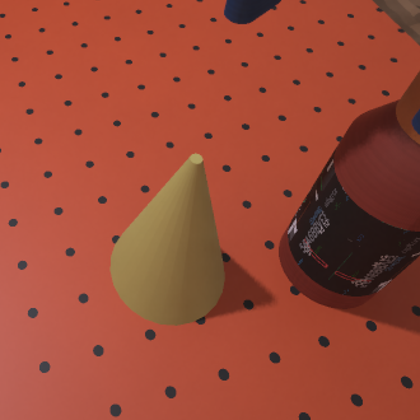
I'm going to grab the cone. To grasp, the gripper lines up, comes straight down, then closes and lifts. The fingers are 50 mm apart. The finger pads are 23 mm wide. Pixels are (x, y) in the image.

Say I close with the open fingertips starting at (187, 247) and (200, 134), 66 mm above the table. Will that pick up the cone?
Yes
